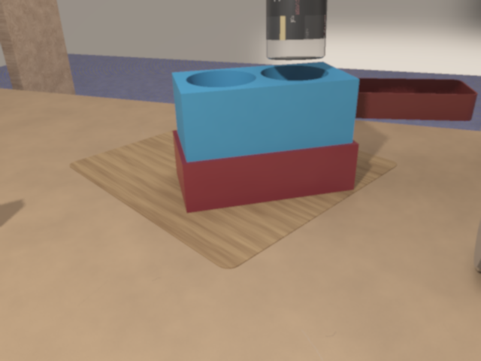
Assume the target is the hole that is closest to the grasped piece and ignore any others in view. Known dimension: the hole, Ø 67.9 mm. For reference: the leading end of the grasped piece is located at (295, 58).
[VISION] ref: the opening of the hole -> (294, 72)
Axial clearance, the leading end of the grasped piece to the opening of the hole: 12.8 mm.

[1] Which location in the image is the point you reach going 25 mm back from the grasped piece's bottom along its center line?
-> (295, 31)

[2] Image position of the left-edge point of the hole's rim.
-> (260, 72)

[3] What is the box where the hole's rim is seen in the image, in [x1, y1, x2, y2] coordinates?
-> [260, 65, 328, 80]

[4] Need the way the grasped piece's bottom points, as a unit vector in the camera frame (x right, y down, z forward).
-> [0.03, 0.94, 0.34]

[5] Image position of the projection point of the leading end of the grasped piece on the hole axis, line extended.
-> (294, 59)

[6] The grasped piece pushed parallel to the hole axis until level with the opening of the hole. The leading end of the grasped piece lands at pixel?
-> (295, 71)

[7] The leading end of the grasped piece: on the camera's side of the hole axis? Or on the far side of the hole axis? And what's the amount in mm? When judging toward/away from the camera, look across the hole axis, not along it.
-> Unclear from this view: probably between 0 mm and 18 mm to the far side. I'd look again from closer, or from another side.

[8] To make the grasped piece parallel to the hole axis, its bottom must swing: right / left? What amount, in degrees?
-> 1° left

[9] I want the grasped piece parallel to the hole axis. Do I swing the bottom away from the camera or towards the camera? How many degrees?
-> 7° away

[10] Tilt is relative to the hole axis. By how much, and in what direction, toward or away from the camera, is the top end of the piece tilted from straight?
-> 7° away from the camera
